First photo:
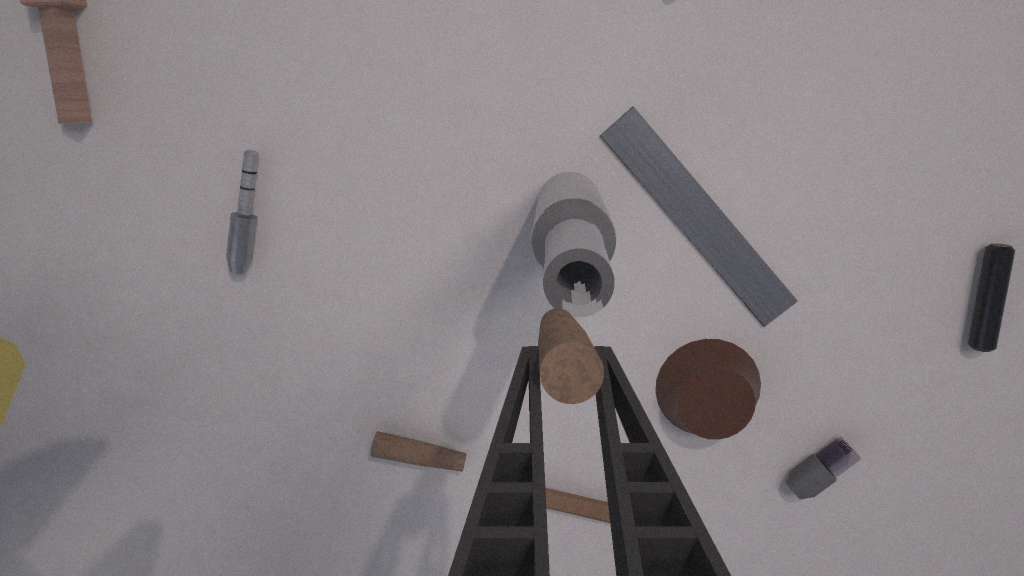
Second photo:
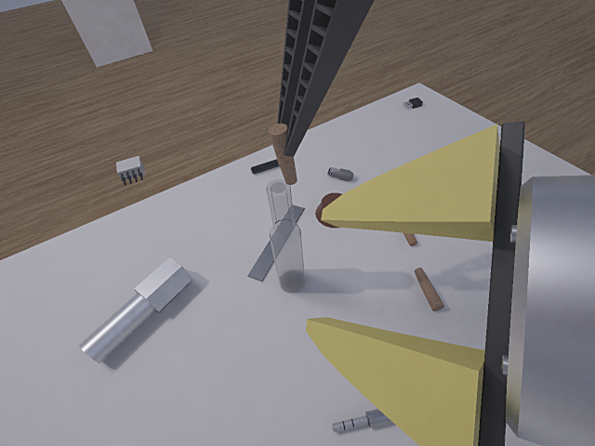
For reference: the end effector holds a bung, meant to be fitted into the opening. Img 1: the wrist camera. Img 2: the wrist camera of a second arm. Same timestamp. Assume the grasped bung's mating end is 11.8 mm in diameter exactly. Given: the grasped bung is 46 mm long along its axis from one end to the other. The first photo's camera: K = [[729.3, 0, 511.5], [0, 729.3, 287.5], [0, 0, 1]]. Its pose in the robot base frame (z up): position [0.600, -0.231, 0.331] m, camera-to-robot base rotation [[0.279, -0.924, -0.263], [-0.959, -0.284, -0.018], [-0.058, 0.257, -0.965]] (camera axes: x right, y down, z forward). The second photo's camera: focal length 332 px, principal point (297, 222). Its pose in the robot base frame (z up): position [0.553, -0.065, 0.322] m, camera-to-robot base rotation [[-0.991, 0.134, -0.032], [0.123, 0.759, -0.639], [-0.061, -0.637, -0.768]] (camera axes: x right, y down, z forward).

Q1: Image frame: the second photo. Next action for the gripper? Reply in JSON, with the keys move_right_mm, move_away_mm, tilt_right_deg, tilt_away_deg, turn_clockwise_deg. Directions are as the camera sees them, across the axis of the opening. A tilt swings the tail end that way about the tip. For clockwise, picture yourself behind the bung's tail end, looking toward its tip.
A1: {"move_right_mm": -10.4, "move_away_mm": 2.5, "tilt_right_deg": 7, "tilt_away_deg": -1, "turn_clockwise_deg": 0}
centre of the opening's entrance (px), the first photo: (578, 283)
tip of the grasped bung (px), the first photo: (557, 325)
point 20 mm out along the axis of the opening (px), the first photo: (581, 304)
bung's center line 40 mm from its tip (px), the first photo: (569, 365)
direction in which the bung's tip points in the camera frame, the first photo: [0.00, -0.15, 0.99]
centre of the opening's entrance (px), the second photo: (278, 187)
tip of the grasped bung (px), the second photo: (291, 180)
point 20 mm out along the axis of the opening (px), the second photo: (275, 167)
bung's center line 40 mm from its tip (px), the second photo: (279, 136)
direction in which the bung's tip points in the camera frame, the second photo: [0.18, 0.64, 0.75]
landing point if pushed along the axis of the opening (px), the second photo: (292, 188)
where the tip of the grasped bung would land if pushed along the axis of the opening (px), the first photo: (557, 316)
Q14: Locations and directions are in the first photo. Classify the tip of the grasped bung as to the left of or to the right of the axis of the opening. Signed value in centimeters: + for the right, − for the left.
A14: -0.61
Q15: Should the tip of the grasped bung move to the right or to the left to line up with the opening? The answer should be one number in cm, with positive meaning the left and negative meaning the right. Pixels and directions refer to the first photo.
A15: -0.61
